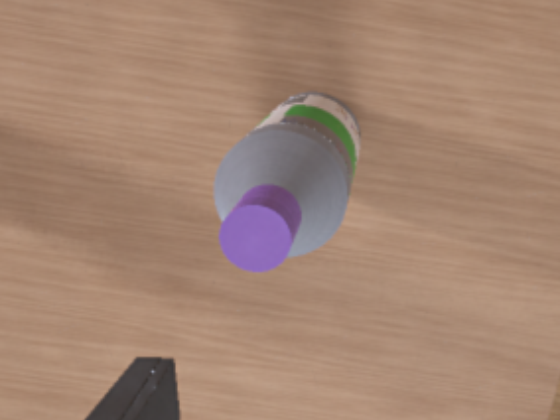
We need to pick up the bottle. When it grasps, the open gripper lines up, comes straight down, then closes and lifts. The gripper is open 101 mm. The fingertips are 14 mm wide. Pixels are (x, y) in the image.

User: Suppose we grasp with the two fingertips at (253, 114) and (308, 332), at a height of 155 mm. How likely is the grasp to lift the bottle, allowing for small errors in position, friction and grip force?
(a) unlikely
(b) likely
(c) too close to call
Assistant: b
